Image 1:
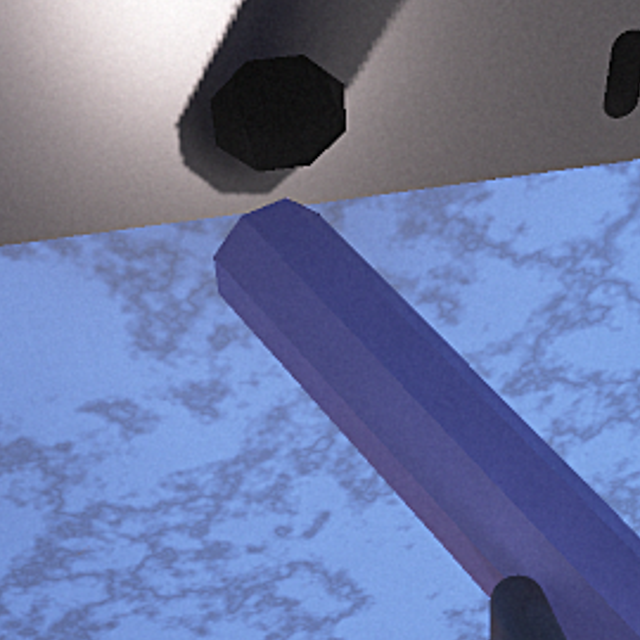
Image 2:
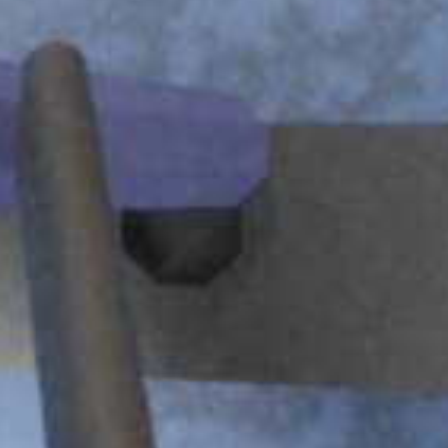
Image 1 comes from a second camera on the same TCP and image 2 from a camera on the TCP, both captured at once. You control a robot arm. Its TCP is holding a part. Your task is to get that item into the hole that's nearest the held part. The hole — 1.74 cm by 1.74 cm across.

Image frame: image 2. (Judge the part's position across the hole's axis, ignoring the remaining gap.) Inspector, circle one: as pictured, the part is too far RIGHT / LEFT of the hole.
Right
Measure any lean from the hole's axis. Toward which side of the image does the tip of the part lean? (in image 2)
Right
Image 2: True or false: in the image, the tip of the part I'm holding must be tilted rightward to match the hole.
False
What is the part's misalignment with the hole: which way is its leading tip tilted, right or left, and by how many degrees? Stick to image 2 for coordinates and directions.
Right, 21 degrees
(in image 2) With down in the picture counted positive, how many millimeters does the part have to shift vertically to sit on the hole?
11.3 mm
